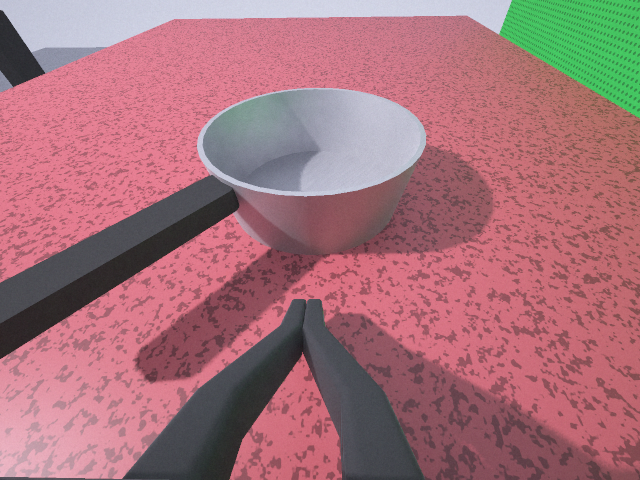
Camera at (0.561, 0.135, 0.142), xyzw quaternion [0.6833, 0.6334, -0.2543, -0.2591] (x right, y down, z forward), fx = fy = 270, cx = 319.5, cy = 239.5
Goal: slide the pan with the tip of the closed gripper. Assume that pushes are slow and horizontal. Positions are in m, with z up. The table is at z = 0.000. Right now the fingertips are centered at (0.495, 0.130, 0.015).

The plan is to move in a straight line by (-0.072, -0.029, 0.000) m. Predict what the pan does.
It slides, and turns clockwise by about 15° (seen from above).

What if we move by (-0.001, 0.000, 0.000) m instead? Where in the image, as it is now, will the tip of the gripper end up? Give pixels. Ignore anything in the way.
(306, 311)

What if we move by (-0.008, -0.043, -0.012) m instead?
(231, 316)

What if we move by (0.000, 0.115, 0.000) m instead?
(525, 297)

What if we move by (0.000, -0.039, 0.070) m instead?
(172, 216)
